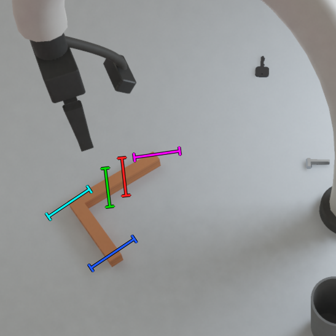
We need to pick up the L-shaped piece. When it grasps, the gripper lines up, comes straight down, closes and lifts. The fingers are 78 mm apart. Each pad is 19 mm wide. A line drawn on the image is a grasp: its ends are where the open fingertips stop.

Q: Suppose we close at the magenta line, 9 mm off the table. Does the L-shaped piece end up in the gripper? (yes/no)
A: no
